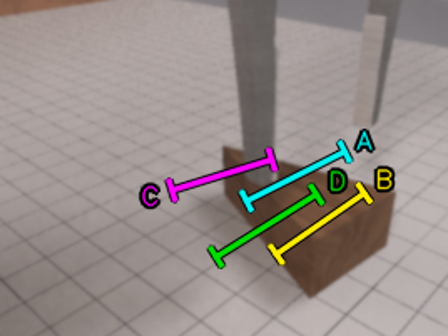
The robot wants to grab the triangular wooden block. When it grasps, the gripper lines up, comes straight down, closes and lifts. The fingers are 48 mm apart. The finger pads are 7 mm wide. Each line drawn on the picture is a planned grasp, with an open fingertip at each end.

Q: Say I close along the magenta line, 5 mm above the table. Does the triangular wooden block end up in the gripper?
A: No.
